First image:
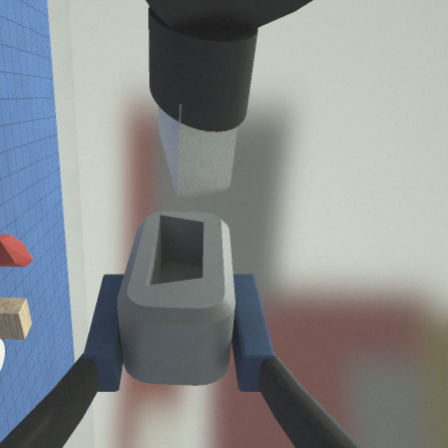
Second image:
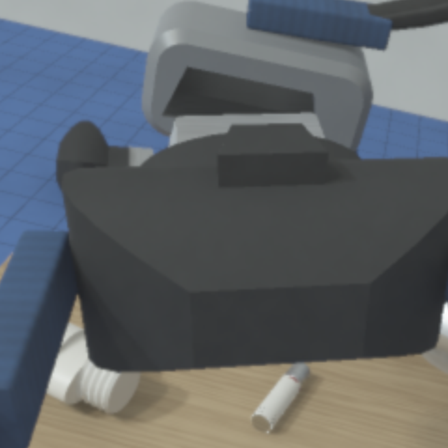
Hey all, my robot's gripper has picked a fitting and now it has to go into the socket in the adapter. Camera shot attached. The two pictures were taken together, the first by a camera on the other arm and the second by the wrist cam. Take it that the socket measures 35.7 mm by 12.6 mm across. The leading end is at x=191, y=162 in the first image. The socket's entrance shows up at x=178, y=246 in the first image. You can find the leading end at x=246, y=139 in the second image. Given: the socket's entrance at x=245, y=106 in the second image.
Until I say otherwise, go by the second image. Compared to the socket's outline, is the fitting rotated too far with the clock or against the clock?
against

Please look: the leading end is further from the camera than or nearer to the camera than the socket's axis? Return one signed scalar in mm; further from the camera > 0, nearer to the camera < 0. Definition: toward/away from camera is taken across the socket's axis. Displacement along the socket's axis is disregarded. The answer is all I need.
-3

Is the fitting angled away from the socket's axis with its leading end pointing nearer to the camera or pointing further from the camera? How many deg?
further, 1 degree

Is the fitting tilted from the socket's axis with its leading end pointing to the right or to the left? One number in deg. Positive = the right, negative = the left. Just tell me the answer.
-6

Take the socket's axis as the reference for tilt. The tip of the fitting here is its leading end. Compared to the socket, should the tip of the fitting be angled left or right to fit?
Right.

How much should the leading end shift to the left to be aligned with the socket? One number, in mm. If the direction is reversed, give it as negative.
1
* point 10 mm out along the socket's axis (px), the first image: x=178, y=209
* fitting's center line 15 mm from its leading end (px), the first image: x=195, y=90
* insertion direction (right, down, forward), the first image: [0.00, 0.80, 0.60]
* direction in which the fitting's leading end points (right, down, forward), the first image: [-0.03, 0.74, 0.68]
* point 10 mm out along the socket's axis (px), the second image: x=244, y=126
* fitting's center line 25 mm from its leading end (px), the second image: x=257, y=204
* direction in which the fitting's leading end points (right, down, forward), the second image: [-0.12, -0.58, 0.80]
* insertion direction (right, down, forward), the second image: [-0.02, -0.60, 0.80]
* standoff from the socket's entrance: 21 mm
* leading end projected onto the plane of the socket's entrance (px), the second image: x=248, y=94
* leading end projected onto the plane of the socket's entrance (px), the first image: x=189, y=246

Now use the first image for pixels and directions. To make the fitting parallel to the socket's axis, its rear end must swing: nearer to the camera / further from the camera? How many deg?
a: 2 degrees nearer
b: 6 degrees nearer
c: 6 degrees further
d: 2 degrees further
c
